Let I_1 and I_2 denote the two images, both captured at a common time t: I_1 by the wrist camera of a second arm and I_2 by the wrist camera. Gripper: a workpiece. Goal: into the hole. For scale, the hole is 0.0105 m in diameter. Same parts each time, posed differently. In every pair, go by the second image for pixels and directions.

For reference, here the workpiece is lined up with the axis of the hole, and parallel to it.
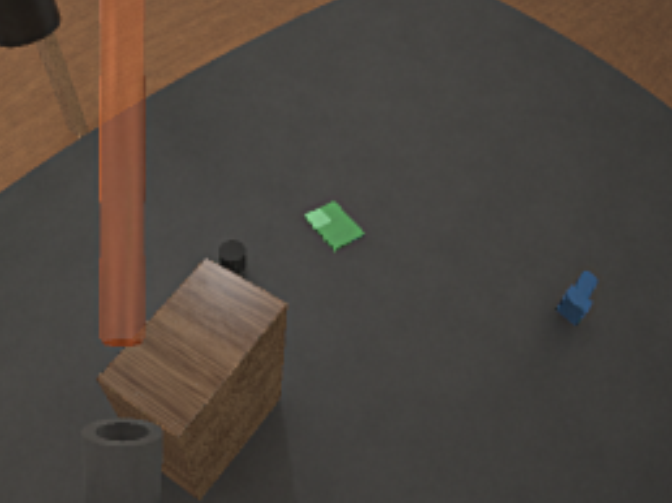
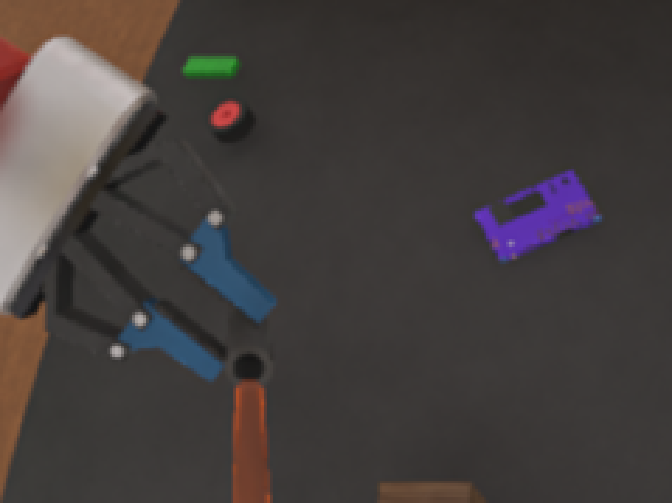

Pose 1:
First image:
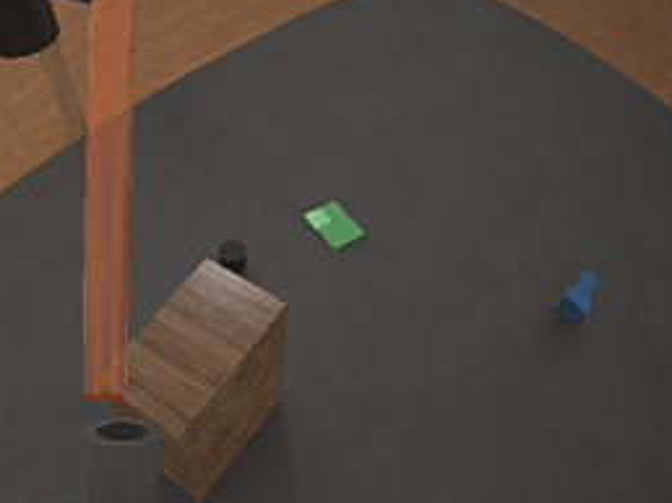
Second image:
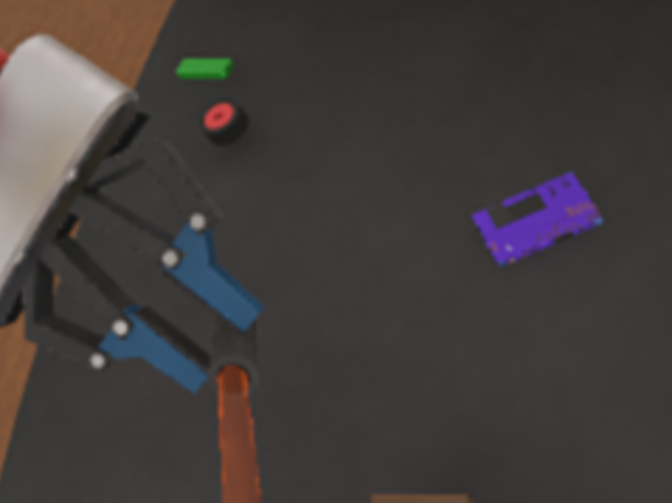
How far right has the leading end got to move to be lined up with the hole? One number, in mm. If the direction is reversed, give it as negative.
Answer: 0
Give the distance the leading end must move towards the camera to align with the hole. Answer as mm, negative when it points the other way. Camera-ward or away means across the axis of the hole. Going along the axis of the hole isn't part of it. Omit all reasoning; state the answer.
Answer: -4
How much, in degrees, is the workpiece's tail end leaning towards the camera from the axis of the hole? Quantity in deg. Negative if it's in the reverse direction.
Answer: -4
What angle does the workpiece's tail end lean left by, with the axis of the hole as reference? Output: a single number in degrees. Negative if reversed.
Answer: -3
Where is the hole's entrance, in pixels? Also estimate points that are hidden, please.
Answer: (232, 378)
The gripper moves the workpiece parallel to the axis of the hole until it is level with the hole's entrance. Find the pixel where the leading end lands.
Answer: (232, 366)

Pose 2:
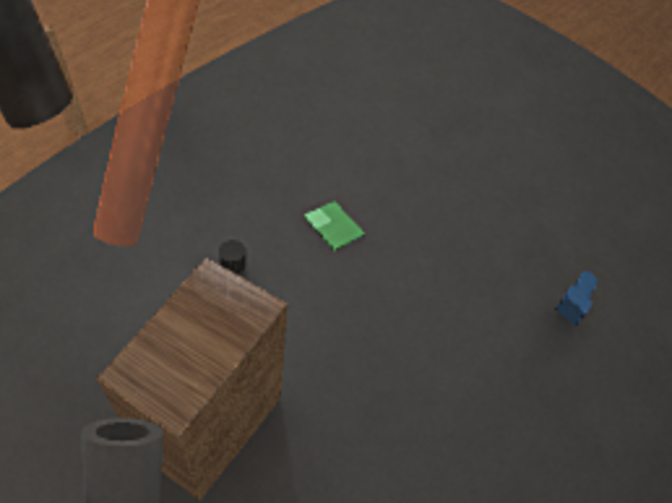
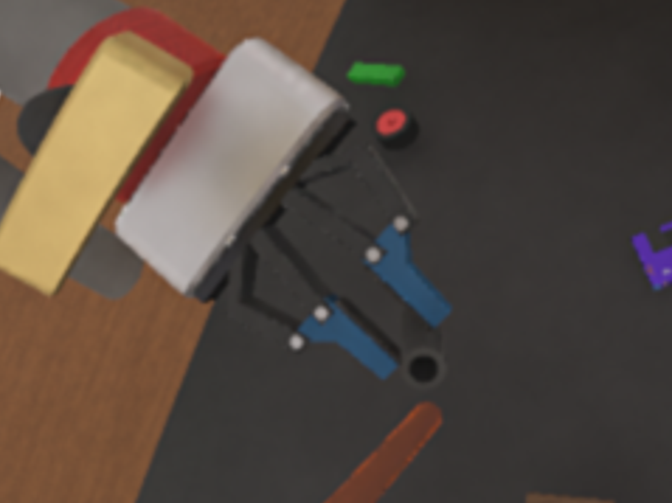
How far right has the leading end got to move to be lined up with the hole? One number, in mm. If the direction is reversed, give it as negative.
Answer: -1
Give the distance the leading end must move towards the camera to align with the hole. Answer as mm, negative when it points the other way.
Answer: -1
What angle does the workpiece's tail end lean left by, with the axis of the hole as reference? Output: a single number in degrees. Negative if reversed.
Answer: 21
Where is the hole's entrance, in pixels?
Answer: (423, 369)
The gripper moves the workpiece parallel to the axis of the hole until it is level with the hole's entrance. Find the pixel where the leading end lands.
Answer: (425, 365)
